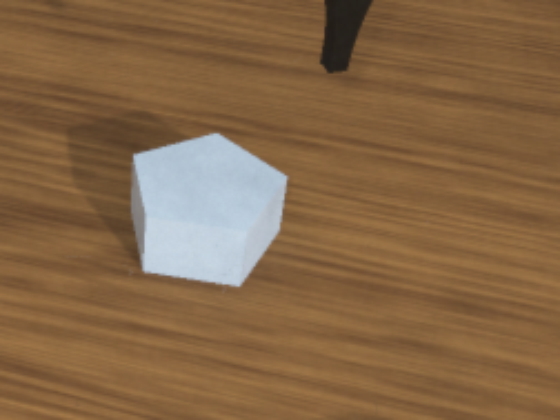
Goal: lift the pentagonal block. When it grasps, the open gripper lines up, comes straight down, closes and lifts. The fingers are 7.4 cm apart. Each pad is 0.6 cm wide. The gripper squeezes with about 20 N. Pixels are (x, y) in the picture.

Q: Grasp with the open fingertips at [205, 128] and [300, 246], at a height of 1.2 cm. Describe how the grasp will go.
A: A finger catches its edge, and pushes it aside.
